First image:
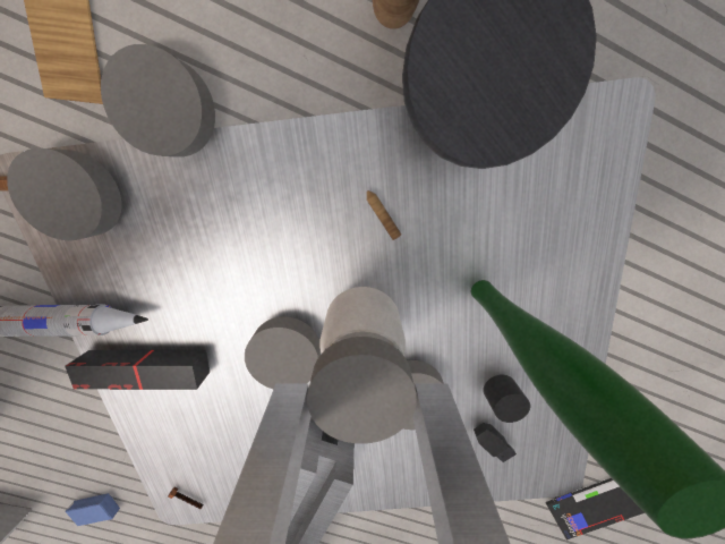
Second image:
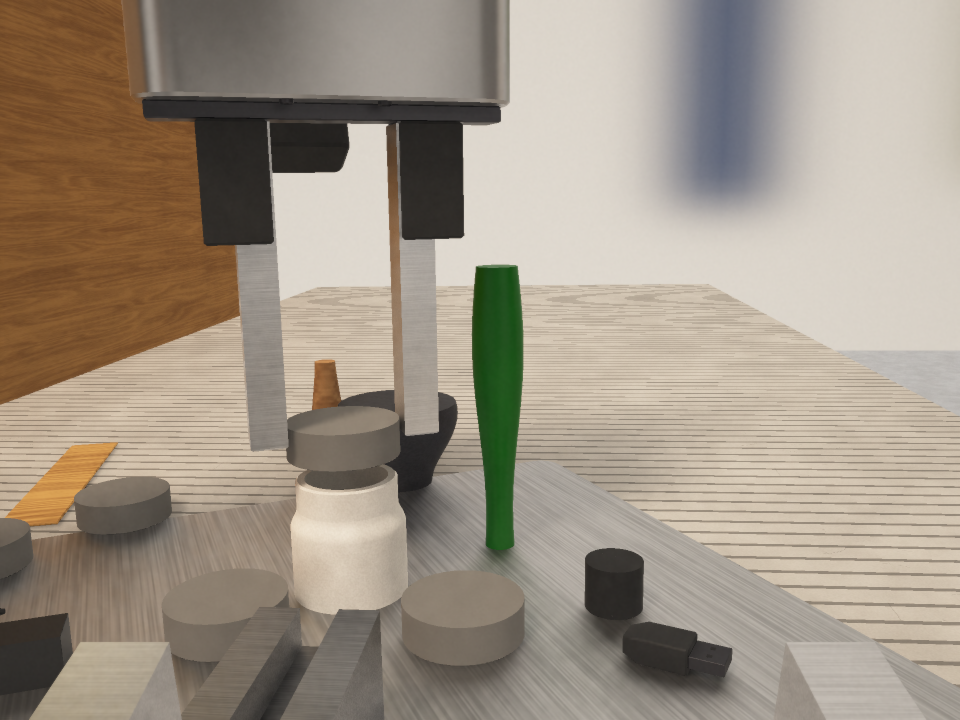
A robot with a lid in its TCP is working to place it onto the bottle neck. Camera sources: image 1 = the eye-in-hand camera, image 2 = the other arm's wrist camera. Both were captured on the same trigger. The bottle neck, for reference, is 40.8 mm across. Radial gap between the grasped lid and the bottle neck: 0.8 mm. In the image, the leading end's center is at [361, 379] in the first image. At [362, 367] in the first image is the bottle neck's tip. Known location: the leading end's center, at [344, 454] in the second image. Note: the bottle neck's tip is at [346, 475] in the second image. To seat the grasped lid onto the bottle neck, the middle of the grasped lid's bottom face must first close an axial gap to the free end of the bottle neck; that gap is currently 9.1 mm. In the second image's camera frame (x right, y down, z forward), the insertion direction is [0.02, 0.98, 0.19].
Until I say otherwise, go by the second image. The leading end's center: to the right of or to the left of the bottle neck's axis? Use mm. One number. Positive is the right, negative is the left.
-1
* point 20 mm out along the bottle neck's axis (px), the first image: [363, 396]
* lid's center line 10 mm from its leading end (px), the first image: [361, 394]
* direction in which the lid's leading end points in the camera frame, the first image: [0.00, -0.34, 0.94]
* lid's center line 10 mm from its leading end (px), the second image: [342, 430]
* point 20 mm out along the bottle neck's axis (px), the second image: [344, 427]
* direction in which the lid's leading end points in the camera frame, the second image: [0.02, 0.98, 0.19]
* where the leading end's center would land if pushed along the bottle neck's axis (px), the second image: [345, 475]
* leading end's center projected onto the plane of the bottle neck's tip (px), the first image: [361, 367]
